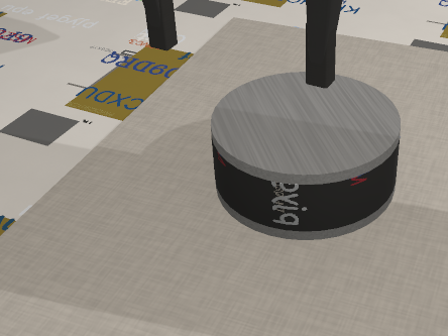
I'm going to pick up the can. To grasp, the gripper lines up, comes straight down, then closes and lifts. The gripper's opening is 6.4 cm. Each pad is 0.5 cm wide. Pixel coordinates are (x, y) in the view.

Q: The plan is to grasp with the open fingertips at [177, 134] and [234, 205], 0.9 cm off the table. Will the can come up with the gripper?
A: No.
